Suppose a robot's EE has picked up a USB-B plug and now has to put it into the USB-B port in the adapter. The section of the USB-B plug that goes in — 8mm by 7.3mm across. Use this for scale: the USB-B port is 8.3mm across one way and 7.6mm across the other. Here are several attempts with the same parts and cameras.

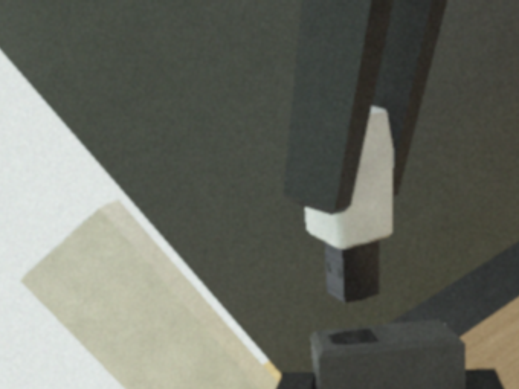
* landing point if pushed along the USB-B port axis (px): (354, 334)

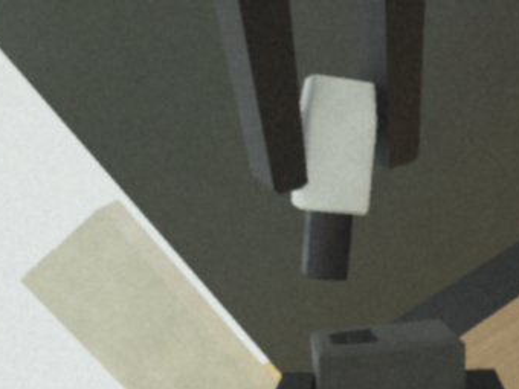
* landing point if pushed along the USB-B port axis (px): (328, 340)

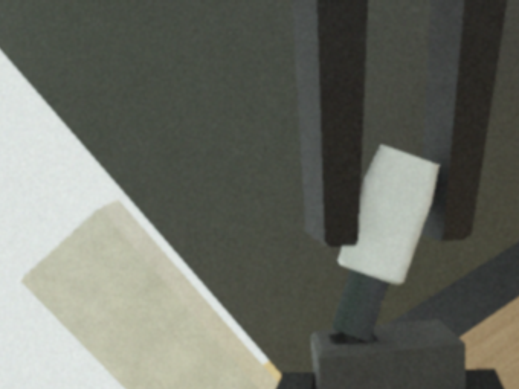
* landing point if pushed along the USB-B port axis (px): (352, 340)

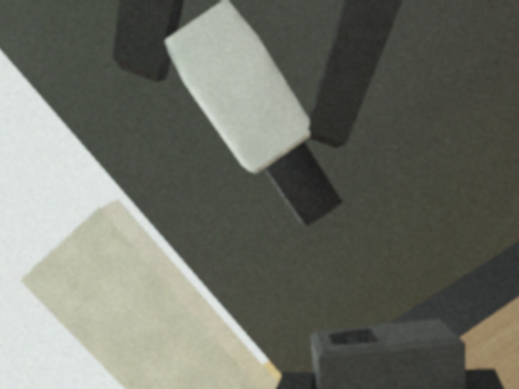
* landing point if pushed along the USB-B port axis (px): (330, 348)

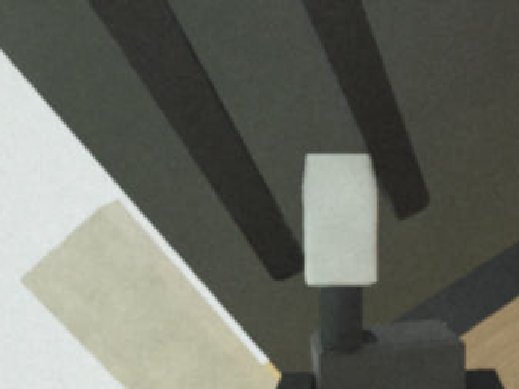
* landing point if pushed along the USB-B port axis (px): (341, 346)
